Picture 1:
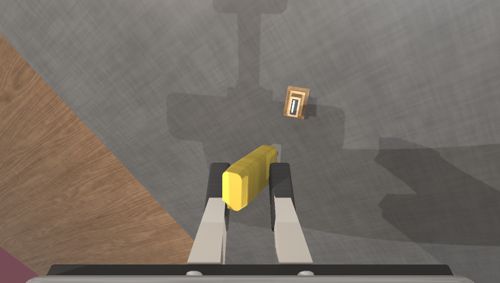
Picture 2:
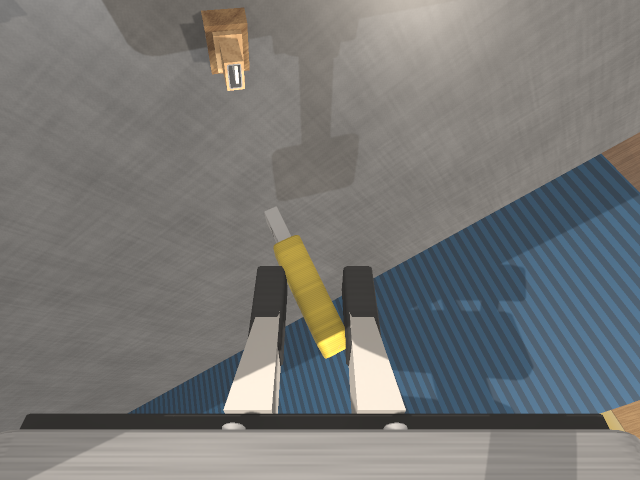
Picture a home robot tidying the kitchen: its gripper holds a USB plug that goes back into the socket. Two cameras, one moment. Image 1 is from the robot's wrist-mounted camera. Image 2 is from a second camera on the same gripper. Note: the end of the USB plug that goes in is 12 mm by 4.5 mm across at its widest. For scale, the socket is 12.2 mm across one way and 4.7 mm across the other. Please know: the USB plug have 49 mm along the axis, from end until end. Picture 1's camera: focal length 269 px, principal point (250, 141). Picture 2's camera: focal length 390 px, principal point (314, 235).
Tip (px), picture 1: (276, 154)
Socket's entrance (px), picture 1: (294, 107)
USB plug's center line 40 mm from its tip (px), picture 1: (242, 182)
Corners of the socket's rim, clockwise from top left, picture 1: (292, 98), (298, 99), (295, 115), (289, 114)
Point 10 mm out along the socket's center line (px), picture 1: (292, 110)
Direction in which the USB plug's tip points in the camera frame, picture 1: [0.44, -0.24, 0.87]
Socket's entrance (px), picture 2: (235, 76)
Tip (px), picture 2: (271, 214)
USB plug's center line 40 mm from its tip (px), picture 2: (324, 324)
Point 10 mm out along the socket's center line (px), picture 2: (239, 94)
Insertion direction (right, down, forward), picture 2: [-0.26, -0.90, 0.36]
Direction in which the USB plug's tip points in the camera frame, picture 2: [-0.44, -0.86, 0.25]
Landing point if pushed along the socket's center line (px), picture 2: (233, 59)
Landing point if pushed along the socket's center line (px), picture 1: (292, 118)

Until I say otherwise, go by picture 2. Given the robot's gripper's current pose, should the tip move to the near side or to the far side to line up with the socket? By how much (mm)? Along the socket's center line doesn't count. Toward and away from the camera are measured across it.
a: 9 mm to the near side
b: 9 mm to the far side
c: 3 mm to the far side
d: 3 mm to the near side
b

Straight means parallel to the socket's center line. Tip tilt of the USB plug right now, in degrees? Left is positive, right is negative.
+11°

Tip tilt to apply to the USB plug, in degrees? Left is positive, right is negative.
-11°

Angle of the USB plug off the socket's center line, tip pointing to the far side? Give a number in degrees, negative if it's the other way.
-5

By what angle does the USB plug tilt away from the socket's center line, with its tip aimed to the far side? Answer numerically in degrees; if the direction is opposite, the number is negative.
-5

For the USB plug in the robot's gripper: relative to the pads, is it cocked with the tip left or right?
Left
